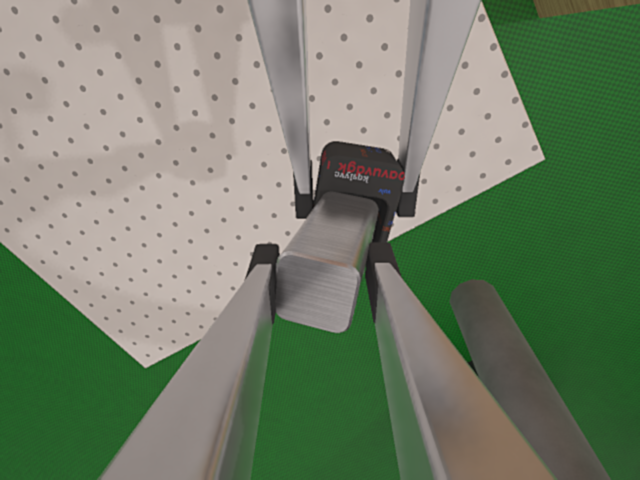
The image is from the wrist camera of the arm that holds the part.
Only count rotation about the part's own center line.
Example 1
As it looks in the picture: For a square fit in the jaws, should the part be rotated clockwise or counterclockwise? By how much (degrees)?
Counterclockwise, 8 deg
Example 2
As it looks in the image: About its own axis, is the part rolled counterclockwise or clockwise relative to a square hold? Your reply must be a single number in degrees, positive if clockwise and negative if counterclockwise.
8
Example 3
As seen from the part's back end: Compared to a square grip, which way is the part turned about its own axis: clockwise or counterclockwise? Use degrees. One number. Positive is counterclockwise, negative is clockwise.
-8
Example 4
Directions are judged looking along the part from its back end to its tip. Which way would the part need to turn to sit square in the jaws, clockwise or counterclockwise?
Counterclockwise
